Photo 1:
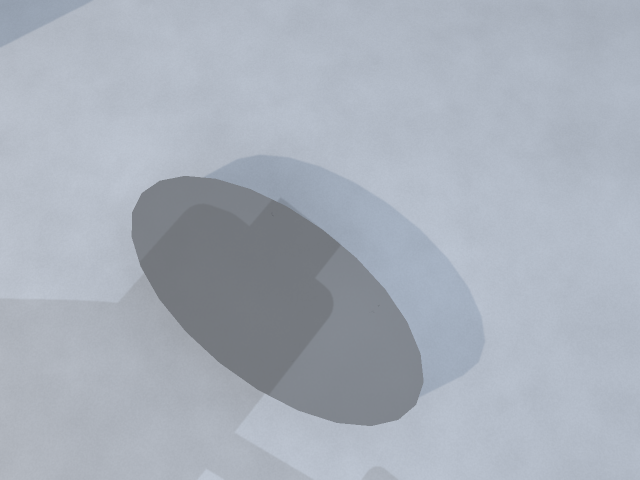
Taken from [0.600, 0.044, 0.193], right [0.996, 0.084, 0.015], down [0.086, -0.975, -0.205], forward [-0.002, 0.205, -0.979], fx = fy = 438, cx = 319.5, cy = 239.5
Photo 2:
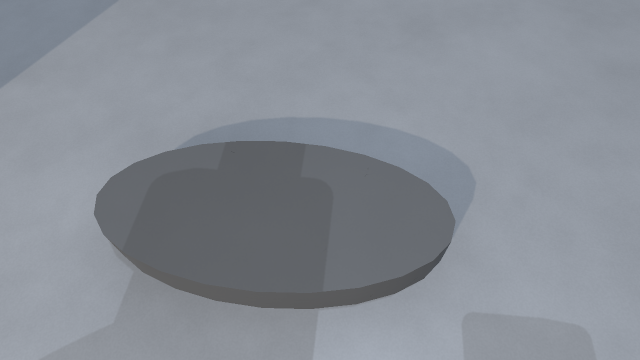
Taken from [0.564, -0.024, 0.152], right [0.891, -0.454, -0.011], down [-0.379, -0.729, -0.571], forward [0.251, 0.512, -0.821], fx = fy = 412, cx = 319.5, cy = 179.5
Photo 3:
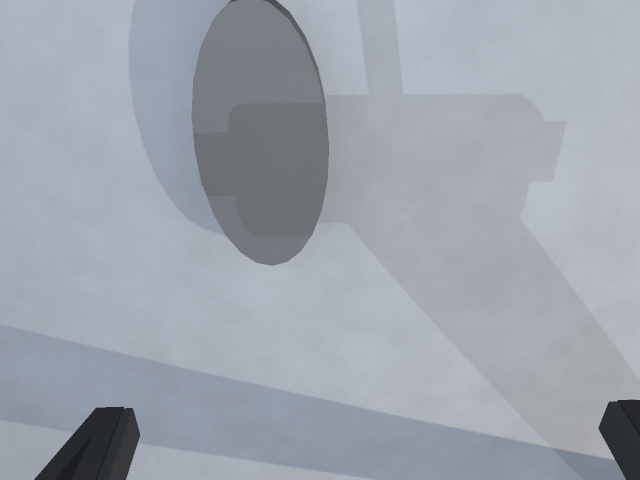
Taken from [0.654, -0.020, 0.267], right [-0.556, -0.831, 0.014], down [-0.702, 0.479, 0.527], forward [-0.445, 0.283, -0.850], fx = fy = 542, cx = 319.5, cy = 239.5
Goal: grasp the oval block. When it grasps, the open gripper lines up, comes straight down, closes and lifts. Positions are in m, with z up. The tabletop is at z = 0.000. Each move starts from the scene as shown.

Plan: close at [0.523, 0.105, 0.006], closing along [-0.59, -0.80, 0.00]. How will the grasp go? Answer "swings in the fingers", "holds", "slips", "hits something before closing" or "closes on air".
closes on air

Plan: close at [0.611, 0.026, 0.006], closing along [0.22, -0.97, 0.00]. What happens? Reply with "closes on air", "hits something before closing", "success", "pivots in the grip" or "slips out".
hits something before closing

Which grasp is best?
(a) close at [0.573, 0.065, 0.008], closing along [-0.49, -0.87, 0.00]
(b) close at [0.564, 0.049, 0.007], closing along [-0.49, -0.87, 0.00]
(a)

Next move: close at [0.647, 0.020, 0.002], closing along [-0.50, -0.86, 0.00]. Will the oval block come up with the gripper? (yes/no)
no

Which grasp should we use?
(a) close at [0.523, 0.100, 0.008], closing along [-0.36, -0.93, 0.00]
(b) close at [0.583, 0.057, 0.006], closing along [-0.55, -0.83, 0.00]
(b)

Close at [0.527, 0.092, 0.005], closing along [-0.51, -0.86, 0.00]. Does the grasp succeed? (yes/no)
no

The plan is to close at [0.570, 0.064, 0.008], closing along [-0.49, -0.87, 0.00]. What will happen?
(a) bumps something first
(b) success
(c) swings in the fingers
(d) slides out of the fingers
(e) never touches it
b

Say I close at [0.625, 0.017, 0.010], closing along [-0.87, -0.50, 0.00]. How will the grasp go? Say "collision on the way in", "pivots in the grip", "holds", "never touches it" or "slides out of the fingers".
slides out of the fingers

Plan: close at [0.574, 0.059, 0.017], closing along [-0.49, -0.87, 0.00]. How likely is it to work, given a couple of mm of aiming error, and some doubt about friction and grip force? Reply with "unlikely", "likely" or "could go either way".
could go either way
